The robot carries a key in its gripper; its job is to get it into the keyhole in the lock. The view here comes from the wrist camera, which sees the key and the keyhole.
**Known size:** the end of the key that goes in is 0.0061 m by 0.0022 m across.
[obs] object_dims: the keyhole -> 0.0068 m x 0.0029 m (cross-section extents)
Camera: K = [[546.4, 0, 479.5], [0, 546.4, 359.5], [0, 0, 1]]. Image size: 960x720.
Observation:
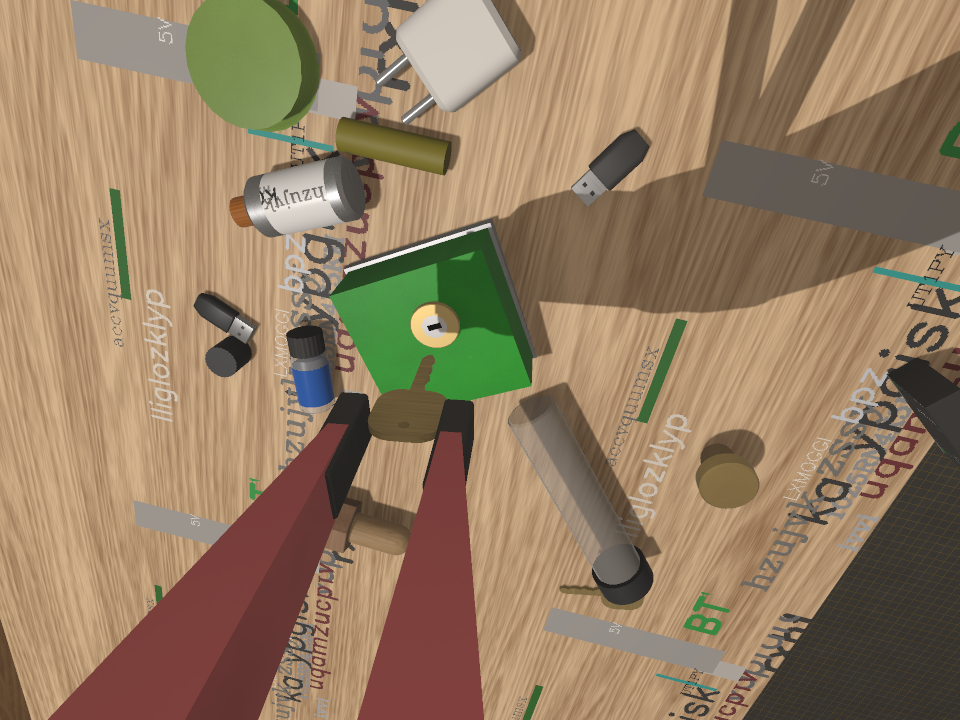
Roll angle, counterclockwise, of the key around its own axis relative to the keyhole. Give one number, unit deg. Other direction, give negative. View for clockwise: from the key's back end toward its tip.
-20

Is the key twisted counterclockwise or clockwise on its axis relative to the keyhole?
Clockwise

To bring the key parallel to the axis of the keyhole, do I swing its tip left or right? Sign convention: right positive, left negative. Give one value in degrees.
-1

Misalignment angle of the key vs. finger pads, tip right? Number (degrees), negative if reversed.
1

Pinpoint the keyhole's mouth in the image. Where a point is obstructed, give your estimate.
(434, 326)

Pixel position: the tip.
(430, 357)

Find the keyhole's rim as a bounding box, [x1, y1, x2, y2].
[426, 322, 442, 331]

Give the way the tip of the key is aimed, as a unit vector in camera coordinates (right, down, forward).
[0.12, -0.52, 0.85]

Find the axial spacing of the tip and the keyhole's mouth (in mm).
27 mm

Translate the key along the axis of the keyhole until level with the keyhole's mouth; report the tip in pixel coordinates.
(441, 327)
